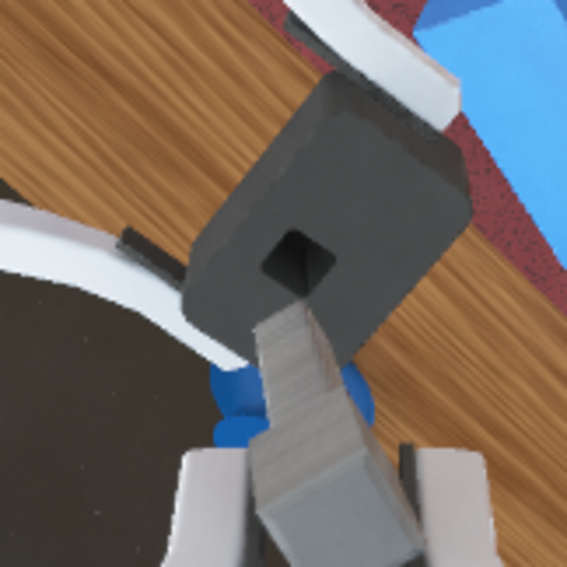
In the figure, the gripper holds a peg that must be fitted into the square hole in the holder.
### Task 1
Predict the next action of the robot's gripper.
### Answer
Swing the peg's rear end 4.2° left and 15.9° away from the camera, pivoting on its tip. Twist it 23.2° counterclockwise, as seen from its rear end. Move the peg 2 mm toward the camera. Then push it straight in.
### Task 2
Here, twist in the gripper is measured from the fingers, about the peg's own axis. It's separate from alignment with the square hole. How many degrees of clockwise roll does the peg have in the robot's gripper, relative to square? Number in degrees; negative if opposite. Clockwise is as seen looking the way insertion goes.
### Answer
-30.8
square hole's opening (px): (298, 263)
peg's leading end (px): (292, 337)
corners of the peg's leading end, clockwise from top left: (251, 328), (302, 298), (332, 347), (281, 377)
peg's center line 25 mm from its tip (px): (304, 386)
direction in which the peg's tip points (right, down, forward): [-0.11, -0.25, 0.96]
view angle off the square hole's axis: 26.1°
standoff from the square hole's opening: 18 mm
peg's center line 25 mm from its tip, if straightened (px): (286, 438)
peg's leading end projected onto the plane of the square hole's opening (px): (295, 275)
